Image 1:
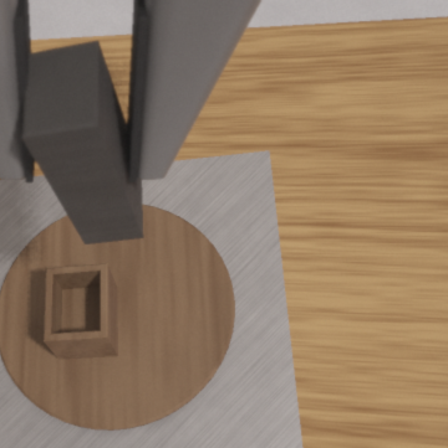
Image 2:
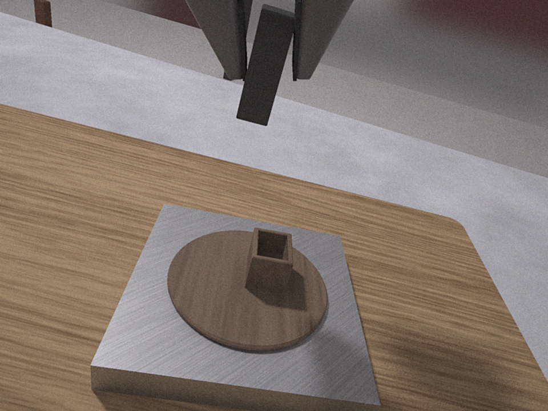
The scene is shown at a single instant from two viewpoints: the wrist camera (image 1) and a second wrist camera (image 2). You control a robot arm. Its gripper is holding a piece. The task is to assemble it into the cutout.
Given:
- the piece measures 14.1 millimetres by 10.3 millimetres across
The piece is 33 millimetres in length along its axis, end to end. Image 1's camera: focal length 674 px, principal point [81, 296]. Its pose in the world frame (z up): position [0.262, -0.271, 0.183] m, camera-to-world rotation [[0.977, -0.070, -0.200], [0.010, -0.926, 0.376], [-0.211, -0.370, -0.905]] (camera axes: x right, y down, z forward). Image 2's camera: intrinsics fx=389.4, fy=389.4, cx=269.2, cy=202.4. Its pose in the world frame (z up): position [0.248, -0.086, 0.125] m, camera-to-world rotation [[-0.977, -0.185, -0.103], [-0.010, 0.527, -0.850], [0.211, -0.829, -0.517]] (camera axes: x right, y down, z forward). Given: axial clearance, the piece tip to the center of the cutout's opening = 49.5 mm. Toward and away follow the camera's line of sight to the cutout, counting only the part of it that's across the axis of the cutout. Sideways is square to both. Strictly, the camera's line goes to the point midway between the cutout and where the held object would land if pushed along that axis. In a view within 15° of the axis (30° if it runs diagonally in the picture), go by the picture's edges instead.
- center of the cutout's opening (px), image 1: [75, 301]
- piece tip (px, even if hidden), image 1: [114, 206]
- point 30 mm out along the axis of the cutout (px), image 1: [44, 249]
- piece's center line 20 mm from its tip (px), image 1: [84, 141]
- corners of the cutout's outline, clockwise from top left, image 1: [52, 273], [99, 270], [99, 330], [50, 333]
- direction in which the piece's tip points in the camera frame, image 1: [0.26, 0.37, 0.89]
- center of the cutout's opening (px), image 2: [273, 244]
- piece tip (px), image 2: [252, 115]
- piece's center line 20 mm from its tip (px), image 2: [267, 55]
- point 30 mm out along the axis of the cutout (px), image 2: [291, 179]
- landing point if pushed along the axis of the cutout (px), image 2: [229, 232]
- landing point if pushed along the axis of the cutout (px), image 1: [148, 306]

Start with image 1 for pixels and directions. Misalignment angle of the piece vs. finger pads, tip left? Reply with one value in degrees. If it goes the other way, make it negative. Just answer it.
-15

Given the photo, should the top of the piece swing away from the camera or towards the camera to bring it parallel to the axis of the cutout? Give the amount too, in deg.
1 degree towards

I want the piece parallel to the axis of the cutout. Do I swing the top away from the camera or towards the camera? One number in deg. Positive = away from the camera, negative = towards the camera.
-1

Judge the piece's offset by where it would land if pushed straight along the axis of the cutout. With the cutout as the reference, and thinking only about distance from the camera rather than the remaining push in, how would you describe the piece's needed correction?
Further from the camera

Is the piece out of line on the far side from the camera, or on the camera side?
On the camera side, 9.7 mm.

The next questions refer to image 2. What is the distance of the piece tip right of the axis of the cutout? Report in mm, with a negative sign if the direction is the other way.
-18.3
